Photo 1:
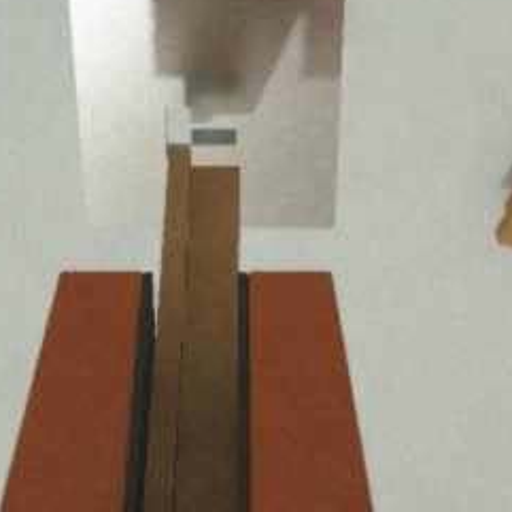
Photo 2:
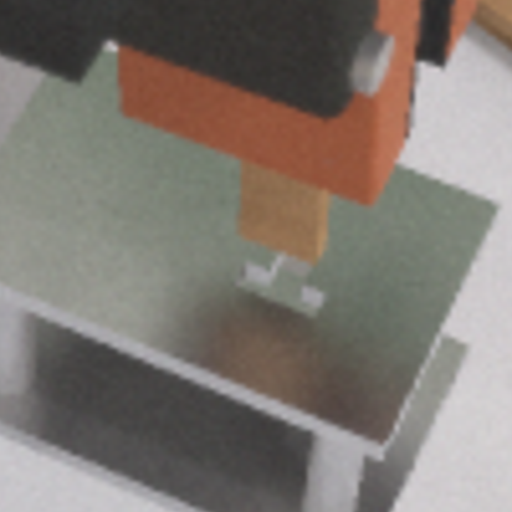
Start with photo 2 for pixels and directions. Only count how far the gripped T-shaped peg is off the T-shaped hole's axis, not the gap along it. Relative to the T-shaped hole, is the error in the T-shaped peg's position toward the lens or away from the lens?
Away from the lens
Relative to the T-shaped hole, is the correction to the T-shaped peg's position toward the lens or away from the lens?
Toward the lens
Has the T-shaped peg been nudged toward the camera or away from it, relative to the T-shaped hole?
Away from it
